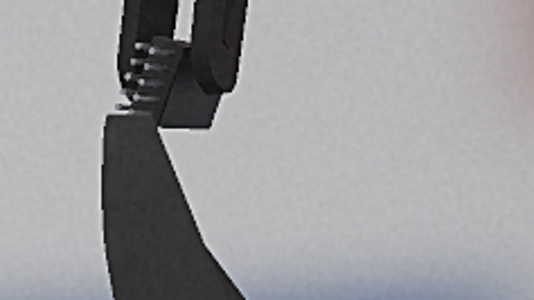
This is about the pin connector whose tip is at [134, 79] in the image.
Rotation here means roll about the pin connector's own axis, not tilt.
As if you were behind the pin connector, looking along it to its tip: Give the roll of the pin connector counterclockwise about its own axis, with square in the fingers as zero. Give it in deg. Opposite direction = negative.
27
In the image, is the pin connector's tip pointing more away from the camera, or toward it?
toward
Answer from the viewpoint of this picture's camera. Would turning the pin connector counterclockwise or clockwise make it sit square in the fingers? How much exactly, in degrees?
27 degrees counterclockwise
